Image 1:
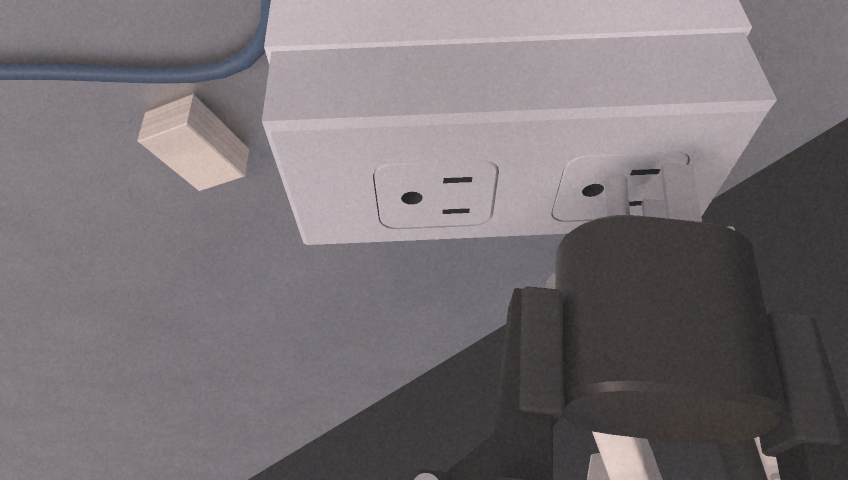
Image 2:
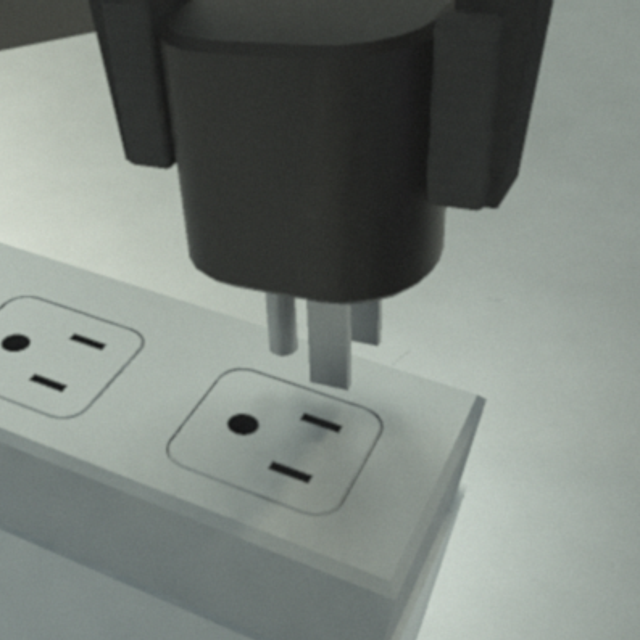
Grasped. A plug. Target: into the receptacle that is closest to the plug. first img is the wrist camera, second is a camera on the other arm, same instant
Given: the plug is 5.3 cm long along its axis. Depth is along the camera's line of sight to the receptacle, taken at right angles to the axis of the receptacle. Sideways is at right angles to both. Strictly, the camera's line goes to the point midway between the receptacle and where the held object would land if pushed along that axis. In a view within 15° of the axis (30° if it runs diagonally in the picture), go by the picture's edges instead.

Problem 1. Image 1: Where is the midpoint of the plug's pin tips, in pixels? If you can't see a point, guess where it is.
[642, 181]
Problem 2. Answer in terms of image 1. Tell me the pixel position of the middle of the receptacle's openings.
[616, 189]
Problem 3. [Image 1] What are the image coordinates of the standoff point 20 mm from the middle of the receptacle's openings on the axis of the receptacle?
[635, 259]
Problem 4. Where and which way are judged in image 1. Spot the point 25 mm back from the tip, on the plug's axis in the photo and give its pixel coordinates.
[652, 279]
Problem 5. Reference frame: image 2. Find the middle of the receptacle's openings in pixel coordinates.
[276, 436]
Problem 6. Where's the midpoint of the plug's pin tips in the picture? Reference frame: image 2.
[316, 357]
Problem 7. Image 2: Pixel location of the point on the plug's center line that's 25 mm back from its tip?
[311, 214]
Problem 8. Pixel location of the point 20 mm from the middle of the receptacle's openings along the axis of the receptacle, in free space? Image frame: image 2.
[287, 336]
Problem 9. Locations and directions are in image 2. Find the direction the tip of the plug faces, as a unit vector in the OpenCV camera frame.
[0.12, 0.75, 0.65]
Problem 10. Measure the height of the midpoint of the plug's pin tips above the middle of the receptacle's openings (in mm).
7
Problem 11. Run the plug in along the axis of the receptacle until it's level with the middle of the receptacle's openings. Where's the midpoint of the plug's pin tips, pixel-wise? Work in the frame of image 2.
[311, 391]
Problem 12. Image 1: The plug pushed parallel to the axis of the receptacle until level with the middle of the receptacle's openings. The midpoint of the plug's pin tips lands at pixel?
[634, 155]
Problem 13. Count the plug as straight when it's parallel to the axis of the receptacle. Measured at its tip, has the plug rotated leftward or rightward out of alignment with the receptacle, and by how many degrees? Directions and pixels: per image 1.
Rightward, 8°
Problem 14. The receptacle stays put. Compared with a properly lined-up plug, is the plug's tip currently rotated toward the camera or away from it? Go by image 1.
The tip is rotated 4° away from the camera.
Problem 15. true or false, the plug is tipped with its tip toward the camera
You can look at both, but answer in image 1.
false
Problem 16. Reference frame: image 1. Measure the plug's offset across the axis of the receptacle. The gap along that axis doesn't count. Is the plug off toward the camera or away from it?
toward
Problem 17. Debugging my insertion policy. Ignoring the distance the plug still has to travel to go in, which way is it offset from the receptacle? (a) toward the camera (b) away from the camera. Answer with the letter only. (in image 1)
a
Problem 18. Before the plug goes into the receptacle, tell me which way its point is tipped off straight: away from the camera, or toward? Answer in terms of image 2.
Toward
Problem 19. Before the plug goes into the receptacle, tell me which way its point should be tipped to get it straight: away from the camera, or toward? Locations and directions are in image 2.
Away
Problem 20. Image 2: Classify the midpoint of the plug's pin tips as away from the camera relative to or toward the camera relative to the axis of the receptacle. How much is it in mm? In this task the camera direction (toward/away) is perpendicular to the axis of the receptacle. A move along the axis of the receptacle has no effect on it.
12 mm away
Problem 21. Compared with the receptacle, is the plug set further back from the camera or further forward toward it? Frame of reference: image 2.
Further back
